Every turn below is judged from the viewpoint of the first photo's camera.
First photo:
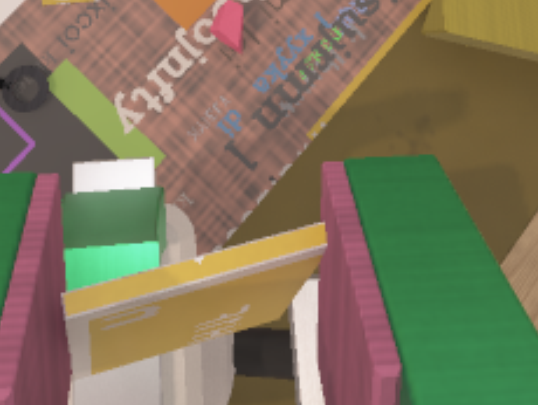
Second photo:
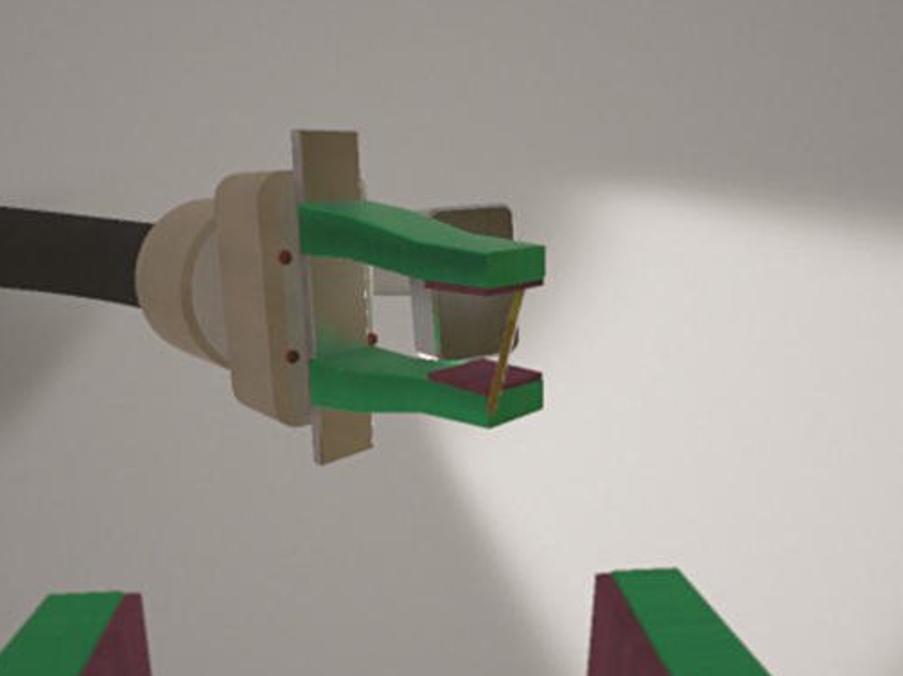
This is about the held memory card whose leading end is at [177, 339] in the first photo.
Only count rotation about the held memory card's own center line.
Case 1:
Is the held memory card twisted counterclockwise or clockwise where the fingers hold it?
counterclockwise

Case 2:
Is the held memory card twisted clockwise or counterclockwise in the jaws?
counterclockwise
